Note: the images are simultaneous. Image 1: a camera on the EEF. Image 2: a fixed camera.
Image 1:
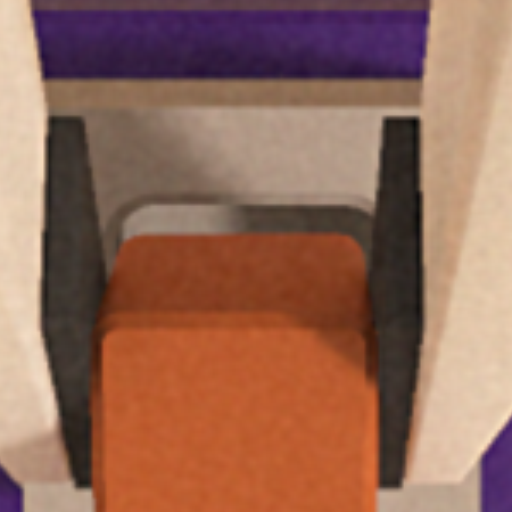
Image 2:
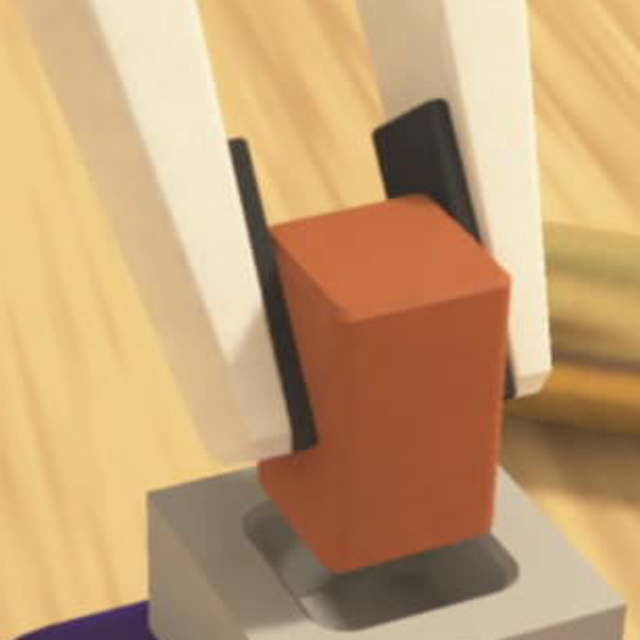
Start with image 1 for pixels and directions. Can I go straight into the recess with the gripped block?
Yes. It's lined up and straight, so guide it straight in.
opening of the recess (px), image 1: [251, 340]
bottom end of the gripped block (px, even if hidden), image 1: [240, 352]
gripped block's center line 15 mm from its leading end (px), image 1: [237, 402]
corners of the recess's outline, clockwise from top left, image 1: [114, 207], [387, 207], [383, 469], [118, 469]
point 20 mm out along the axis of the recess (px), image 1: [248, 404]
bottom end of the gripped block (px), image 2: [373, 507]
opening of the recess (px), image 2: [378, 546]
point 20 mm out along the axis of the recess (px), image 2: [386, 373]
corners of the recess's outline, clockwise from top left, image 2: [242, 514], [423, 468], [520, 579], [329, 631]
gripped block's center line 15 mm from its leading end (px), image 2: [378, 377]
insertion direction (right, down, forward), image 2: [0.00, 0.83, 0.56]
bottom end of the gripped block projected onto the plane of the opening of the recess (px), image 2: [371, 546]
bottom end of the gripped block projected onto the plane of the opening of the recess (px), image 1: [241, 338]
